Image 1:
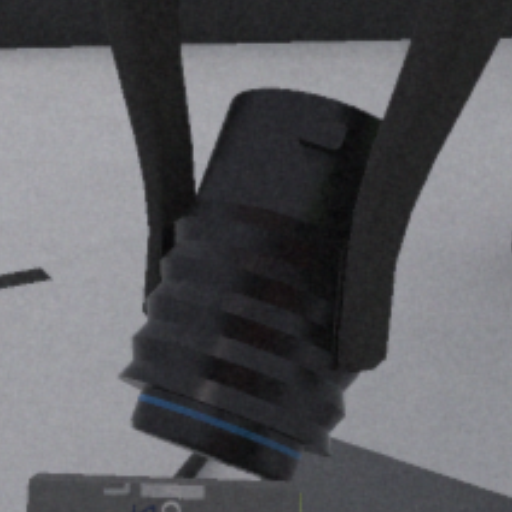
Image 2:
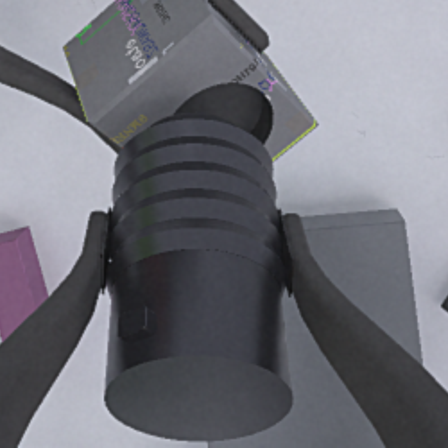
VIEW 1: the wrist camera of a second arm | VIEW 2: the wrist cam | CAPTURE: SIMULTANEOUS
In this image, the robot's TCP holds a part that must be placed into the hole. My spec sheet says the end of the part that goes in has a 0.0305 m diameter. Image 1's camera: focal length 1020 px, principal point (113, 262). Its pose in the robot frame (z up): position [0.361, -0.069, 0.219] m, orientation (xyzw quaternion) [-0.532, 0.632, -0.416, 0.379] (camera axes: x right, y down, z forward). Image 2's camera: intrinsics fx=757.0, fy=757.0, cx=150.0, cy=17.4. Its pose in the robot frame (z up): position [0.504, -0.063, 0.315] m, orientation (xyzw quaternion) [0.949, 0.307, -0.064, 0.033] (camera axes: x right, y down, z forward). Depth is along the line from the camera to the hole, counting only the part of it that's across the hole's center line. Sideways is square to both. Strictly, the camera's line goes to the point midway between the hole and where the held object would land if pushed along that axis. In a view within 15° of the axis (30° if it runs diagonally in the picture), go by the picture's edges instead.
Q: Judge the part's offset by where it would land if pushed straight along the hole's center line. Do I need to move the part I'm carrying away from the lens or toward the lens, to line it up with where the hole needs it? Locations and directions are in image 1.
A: I need to move it away from the lens.
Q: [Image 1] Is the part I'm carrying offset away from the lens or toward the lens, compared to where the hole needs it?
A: It's offset toward the lens.
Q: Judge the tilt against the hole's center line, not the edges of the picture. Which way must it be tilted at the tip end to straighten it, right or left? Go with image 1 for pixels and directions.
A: right
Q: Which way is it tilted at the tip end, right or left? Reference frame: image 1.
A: left
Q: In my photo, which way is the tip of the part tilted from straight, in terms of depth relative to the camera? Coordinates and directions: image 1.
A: Away from the camera
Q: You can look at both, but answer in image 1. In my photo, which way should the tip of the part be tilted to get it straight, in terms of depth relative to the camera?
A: Toward the camera
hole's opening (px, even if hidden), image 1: (165, 488)
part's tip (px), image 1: (207, 456)
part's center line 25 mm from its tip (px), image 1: (254, 326)
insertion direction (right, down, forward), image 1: [-0.04, 0.96, -0.27]
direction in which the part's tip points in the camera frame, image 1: [-0.35, 0.92, -0.16]
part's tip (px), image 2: (192, 151)
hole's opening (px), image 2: (219, 131)
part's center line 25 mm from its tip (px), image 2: (194, 232)
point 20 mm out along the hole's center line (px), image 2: (247, 180)
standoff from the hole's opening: 5.4 mm
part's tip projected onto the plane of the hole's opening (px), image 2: (186, 138)
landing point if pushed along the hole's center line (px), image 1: (207, 487)
